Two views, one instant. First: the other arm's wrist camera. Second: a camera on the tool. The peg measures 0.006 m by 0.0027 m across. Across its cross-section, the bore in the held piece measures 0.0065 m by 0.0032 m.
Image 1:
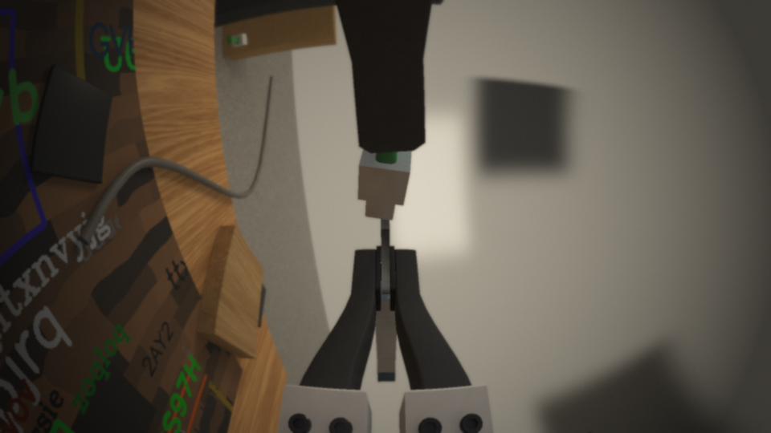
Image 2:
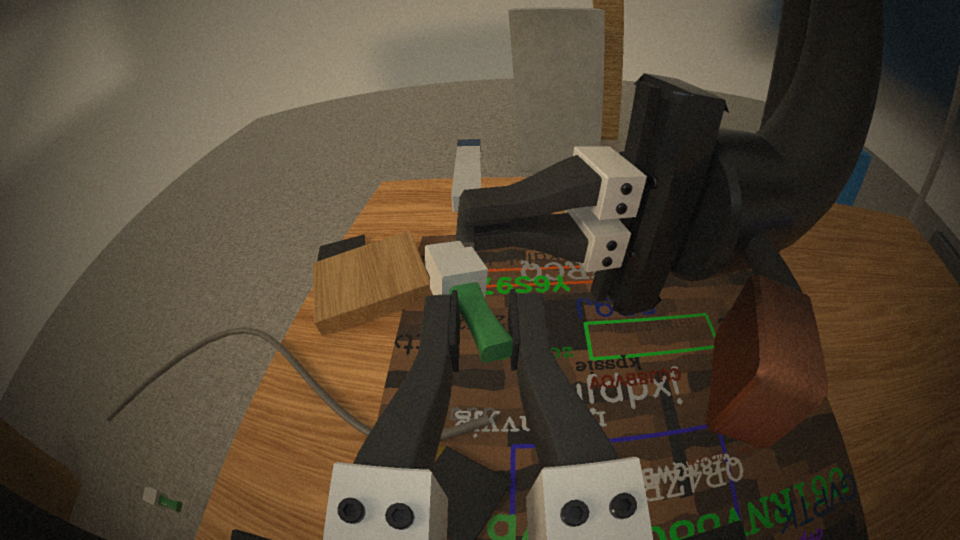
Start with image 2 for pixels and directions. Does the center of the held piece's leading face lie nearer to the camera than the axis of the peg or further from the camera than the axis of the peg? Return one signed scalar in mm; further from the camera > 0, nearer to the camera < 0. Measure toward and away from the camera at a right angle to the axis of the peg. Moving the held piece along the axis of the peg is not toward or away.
2.0
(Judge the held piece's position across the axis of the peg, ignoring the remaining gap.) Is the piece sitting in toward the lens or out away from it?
out
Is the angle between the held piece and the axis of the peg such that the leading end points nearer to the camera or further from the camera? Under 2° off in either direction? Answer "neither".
Further
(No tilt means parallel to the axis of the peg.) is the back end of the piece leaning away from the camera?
no
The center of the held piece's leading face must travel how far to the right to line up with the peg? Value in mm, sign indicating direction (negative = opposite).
6.9
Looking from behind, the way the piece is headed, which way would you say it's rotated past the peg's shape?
Clockwise.
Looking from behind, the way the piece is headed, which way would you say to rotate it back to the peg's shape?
Counterclockwise.
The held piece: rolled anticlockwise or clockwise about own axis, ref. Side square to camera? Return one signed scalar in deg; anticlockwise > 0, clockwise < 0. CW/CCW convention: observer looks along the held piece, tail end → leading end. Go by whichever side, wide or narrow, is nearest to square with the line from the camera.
-26
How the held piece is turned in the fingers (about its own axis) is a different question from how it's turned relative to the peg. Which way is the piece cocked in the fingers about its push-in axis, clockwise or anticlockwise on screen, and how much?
clockwise, 6°
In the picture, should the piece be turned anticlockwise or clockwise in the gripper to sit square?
anticlockwise
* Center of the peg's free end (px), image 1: (385, 223)
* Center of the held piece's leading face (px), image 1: (381, 204)
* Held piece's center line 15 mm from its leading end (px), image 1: (385, 169)
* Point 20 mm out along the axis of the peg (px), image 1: (384, 159)
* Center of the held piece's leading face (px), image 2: (442, 253)
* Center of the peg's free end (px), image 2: (464, 245)
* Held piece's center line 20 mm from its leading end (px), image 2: (463, 290)
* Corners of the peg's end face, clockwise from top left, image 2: (455, 242), (473, 242), (474, 248), (455, 249)
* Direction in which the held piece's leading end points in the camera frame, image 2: [-0.37, -0.54, 0.76]
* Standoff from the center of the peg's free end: 2.6 mm
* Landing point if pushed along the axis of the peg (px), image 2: (443, 249)
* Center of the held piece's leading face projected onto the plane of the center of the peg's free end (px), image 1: (381, 211)
